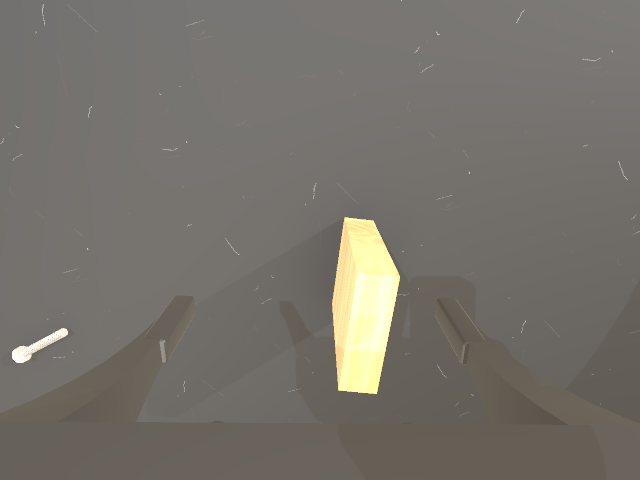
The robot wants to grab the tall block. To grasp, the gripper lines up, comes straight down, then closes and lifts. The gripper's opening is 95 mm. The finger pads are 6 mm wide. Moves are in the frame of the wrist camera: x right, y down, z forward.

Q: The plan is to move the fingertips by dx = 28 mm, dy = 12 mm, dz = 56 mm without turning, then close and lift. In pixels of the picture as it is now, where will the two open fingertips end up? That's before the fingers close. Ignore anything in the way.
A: (280, 310) and (456, 311)

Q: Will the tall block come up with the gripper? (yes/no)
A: yes

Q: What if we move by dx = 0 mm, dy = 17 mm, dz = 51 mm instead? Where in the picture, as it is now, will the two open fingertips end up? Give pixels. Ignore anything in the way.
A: (225, 321) and (407, 323)

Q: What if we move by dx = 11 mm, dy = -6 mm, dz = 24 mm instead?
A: (236, 283) and (444, 285)
